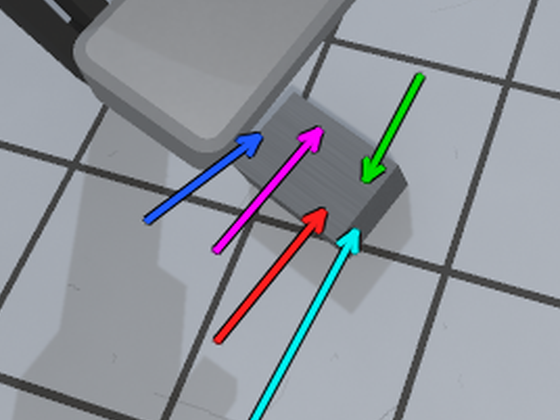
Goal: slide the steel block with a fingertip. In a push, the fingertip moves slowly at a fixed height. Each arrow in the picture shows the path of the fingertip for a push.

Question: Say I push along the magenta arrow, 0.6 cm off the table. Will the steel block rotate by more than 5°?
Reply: Yes
